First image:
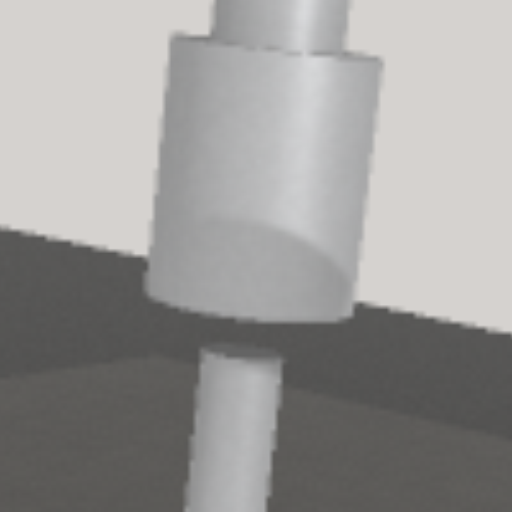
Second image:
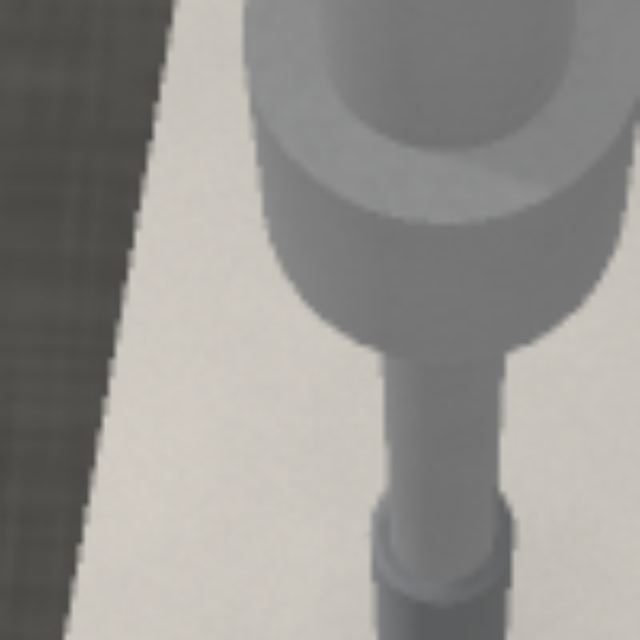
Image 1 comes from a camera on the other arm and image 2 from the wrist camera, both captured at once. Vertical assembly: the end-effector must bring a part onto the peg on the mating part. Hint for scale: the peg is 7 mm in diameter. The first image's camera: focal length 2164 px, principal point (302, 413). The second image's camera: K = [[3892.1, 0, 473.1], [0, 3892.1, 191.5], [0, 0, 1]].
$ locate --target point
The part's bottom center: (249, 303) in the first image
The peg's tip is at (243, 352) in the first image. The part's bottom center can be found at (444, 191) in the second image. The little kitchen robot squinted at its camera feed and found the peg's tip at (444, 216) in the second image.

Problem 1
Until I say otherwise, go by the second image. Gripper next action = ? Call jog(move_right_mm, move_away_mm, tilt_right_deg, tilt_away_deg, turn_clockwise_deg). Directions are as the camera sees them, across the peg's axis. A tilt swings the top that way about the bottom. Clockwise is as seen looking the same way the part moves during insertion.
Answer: jog(0.0, 0.1, 0, 0, 0)

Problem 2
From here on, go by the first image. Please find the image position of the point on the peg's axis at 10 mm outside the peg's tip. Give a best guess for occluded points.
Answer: (255, 237)

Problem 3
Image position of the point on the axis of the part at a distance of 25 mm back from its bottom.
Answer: (281, 8)

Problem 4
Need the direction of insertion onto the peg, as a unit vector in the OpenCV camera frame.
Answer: [-0.11, 0.97, 0.20]

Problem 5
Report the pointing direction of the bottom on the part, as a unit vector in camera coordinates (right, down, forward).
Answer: [-0.11, 0.97, 0.20]

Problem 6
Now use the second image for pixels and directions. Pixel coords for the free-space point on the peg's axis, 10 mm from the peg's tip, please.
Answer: (444, 150)

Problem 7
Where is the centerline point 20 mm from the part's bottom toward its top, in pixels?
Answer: (445, 45)

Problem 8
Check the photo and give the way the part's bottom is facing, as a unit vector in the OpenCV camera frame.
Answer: [-0.01, 0.32, 0.95]

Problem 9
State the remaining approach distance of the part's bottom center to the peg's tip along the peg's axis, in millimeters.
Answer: 4 mm

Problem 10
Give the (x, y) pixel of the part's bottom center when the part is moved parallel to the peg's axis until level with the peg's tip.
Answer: (444, 218)

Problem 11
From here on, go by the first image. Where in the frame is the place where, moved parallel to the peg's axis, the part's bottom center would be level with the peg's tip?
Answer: (243, 352)
